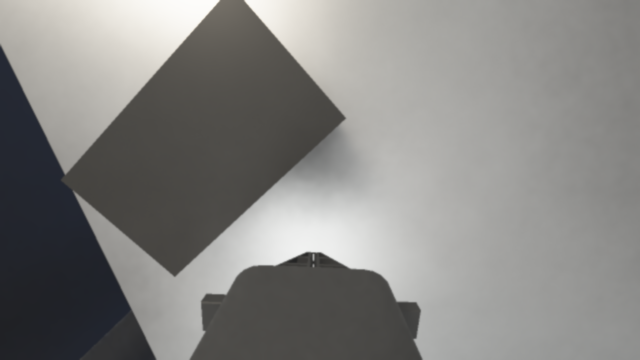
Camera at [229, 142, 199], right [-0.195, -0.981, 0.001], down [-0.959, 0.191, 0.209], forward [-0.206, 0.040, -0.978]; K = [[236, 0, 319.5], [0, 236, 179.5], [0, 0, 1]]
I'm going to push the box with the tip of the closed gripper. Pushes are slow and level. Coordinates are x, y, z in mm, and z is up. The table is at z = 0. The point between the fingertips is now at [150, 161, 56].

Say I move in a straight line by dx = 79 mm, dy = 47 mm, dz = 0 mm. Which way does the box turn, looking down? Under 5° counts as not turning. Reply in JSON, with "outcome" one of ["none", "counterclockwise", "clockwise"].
{"outcome": "none"}
